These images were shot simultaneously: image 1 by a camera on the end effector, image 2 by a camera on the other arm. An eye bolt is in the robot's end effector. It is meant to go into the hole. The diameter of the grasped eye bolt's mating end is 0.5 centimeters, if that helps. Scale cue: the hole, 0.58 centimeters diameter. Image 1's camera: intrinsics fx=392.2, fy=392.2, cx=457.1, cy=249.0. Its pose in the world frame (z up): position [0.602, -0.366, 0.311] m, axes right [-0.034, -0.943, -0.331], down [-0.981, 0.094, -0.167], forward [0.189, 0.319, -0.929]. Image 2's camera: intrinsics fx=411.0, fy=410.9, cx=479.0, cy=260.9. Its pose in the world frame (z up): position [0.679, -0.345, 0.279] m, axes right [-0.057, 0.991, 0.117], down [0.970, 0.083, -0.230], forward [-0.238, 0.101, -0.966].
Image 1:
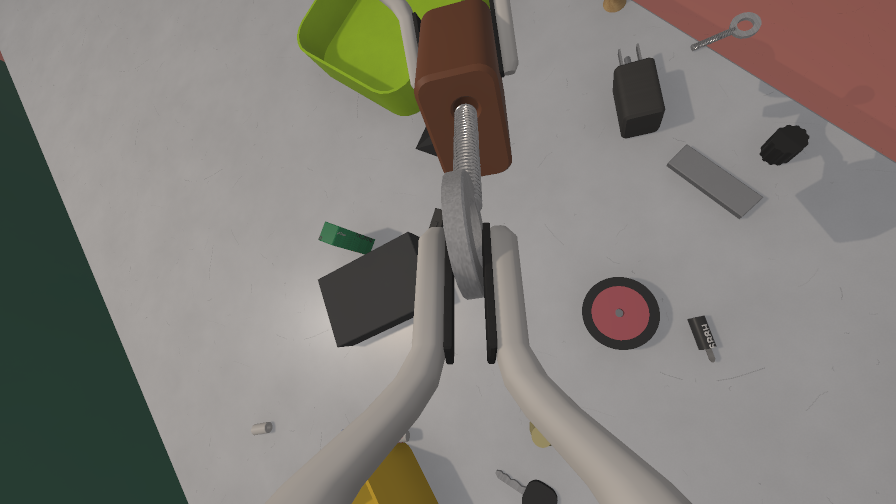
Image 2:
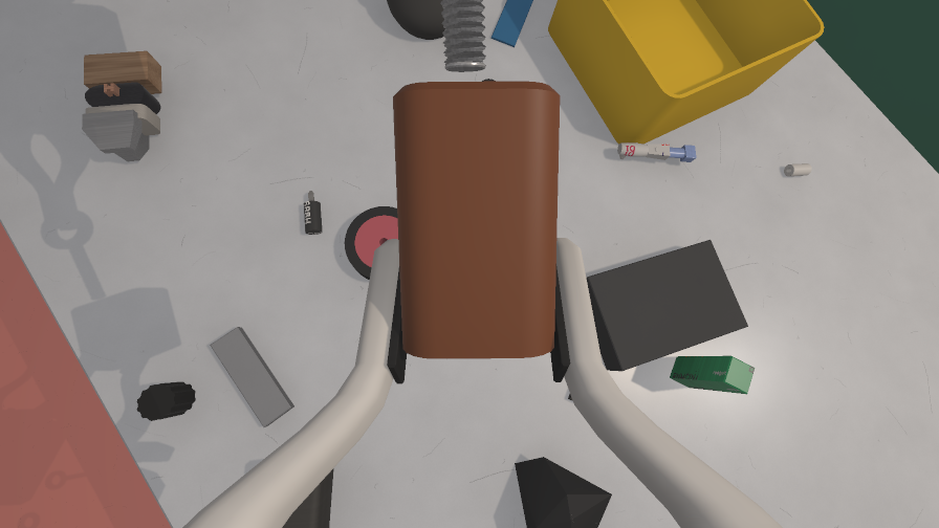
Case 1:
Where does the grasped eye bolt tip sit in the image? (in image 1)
(465, 114)
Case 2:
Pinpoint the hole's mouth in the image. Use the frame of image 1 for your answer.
(465, 109)
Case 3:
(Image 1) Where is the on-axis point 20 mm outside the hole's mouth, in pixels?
(467, 174)
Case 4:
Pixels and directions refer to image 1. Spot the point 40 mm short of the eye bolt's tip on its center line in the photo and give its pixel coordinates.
(468, 253)
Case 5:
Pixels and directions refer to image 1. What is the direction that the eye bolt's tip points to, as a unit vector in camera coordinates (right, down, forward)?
[0.00, -0.74, 0.68]
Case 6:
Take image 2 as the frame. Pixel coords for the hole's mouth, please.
(467, 100)
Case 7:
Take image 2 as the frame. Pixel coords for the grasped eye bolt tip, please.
(465, 69)
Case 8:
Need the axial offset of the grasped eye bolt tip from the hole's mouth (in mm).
3 mm
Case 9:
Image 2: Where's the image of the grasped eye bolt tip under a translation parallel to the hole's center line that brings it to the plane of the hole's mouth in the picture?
(465, 97)
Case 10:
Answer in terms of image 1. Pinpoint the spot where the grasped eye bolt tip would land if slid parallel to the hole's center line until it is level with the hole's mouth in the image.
(465, 104)
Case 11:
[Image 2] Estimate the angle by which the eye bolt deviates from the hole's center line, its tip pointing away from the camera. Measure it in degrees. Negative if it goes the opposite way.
8.1
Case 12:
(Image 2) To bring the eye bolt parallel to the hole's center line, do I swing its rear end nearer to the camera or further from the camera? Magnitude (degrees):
Further, 8.1 degrees
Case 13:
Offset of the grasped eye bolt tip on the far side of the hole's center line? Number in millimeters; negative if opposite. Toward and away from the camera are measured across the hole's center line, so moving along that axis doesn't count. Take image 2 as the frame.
-1
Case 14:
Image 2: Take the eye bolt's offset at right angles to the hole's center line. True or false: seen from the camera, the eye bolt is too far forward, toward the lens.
True
